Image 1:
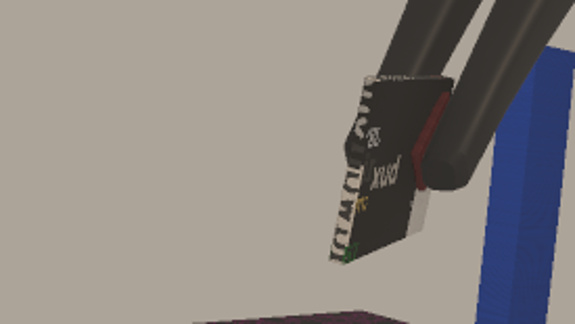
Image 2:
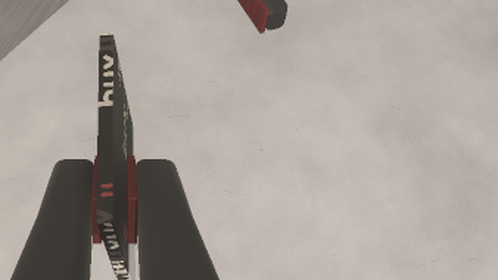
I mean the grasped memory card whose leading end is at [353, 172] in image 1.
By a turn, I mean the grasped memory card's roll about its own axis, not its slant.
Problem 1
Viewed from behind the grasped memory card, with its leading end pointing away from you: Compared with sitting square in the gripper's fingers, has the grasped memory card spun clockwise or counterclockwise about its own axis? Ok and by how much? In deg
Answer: counterclockwise, 8.2 degrees
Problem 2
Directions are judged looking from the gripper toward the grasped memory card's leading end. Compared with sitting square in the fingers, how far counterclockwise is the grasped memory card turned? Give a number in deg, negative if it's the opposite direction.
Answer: 8.2
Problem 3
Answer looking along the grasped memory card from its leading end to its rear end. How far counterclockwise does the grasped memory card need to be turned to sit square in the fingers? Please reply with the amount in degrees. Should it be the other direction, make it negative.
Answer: 8.2
